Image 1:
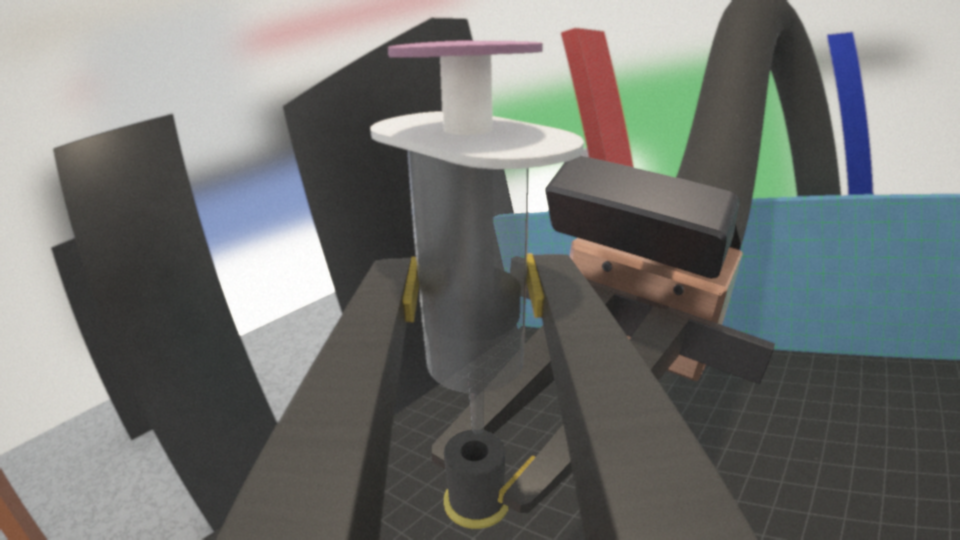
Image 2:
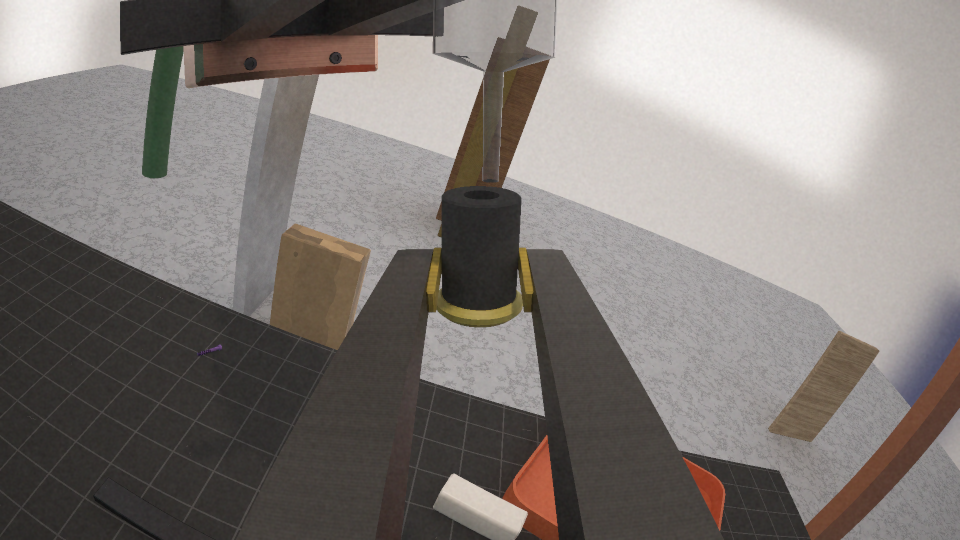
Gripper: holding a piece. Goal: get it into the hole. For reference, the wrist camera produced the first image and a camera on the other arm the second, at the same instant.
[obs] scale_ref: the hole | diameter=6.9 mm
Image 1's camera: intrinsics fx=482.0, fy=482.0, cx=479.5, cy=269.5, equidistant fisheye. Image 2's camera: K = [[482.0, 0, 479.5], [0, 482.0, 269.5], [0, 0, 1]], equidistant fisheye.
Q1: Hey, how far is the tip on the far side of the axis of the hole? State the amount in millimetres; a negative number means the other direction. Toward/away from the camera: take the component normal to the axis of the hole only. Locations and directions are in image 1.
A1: 3.8

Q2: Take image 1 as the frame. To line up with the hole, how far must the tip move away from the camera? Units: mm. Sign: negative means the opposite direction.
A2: -3.8

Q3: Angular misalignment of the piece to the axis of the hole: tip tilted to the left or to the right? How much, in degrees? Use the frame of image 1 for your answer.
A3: 0°
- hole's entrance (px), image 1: (474, 450)
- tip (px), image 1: (477, 429)
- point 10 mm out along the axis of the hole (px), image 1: (473, 423)
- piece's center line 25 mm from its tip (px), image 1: (475, 351)
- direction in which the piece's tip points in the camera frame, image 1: [0.02, 0.88, 0.48]
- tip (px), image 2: (490, 180)
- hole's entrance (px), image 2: (481, 194)
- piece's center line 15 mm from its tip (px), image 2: (492, 97)
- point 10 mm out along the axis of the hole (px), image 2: (482, 142)
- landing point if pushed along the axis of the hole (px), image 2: (489, 200)
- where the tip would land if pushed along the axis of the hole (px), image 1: (478, 439)

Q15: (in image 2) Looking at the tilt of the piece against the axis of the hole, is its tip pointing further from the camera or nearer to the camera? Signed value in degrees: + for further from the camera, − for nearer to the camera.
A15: 0

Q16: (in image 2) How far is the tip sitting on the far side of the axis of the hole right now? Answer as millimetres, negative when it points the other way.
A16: -3.6
